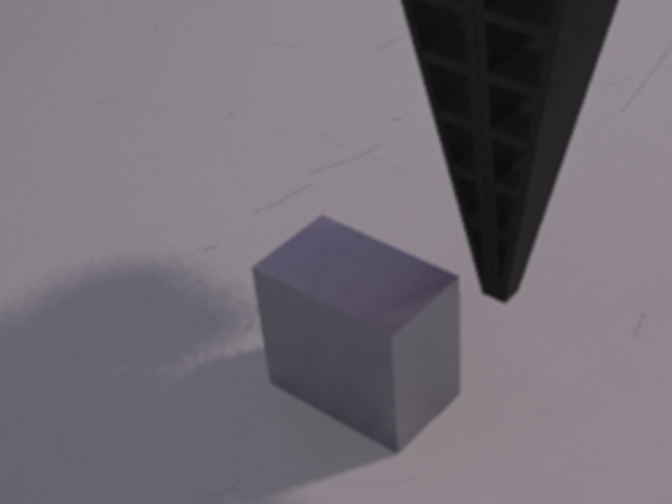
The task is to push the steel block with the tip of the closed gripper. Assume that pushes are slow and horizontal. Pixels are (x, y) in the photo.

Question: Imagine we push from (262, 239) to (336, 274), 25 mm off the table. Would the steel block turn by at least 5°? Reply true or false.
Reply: true
